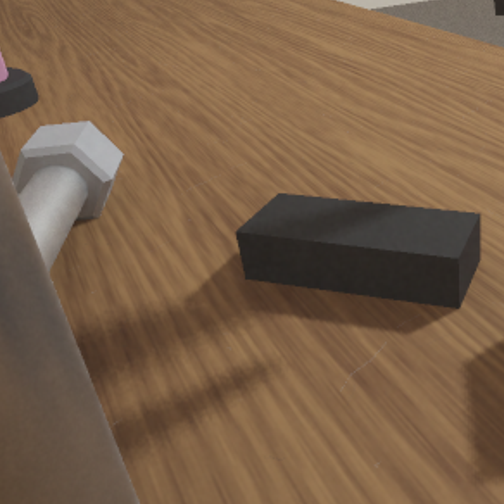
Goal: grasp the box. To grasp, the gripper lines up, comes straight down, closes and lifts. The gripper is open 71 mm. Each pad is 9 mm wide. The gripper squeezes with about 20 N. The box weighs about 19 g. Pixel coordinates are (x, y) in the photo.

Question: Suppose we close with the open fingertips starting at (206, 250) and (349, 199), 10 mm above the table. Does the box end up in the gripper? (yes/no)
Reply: no
